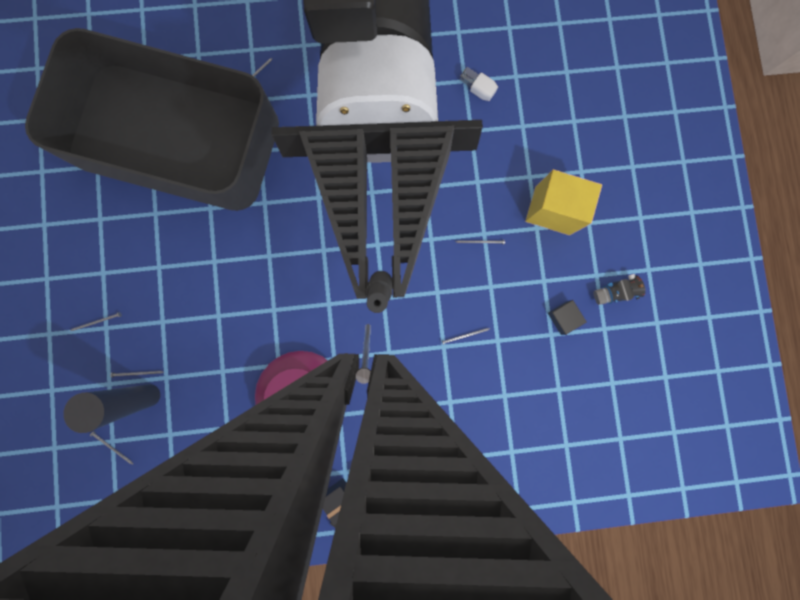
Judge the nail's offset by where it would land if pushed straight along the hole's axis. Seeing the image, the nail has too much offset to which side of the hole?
The left
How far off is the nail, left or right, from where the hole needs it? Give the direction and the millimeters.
2 mm left
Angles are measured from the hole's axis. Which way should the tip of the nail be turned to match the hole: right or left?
Right
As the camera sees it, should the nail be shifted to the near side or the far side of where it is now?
the near side
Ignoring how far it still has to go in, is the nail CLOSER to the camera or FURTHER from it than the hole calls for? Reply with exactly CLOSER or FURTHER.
FURTHER
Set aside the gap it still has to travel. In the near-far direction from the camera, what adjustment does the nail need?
Move it nearer the camera.
